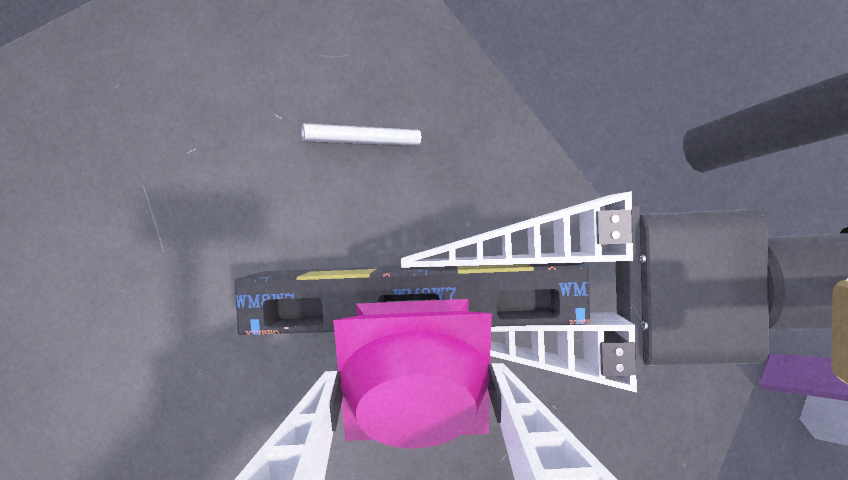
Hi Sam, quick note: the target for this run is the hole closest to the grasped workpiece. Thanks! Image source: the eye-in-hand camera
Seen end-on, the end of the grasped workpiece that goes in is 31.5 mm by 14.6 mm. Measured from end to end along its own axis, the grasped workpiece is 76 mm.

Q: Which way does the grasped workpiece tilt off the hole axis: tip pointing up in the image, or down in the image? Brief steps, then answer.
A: Tip at [412, 312]
50 mm back along its center line: [414, 368]
If it were straight, that would be at [402, 338]
The difference has a component of 31.6 px down in the image
At about 2.48 px/mm, that's 31.6 / 2.48 = 12.7 mm
Its back end leans asin(12.7 / 50) = 15° that way, so its tip points up in the image
Answer: Up
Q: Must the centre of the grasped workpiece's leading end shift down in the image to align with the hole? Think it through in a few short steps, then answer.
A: Tip at [412, 312], hole at [408, 308]
Gap along the axis ≈ 4.0 mm
Pushed straight in, it lands at [413, 310]
Its miss has a component of 2.0 px down in the image
Scale that way ≈ 1.92 px/mm
Offset = 2.0 / 1.92 = 1.0 mm
Answer: No
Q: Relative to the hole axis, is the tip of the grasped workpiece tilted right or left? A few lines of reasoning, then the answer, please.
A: Tip at [412, 312]
50 mm back along its center line: [414, 368]
If it were straight, that would be at [402, 338]
The difference has a component of 12.2 px right
At about 2.5 px/mm, that's 12.2 / 2.5 = 4.9 mm
Its back end leans asin(4.9 / 50) = 6° that way, so its tip points left
Answer: Left
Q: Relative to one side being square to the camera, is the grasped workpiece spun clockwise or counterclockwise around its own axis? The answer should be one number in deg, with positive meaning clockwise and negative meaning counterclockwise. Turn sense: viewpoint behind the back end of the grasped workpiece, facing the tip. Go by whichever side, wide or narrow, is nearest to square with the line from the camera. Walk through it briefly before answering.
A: Across its tip, its midline runs from [384, 313] to [440, 311]
Square to the camera, that would run from [384, 313] to [440, 311]
So it's rolled about 0°
Answer: 0
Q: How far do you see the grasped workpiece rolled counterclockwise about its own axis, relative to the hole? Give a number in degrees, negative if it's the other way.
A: -1
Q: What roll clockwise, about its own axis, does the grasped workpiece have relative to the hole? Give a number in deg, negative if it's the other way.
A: 1
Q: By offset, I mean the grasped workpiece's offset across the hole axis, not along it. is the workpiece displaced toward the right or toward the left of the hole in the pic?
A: toward the right
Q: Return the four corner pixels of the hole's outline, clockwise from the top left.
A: [377, 295], [438, 293], [440, 321], [378, 323]
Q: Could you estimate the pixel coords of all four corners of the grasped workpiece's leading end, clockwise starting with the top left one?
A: [384, 301], [440, 299], [440, 322], [385, 325]
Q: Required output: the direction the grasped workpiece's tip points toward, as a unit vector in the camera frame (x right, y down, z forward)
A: [-0.04, -0.30, 0.95]
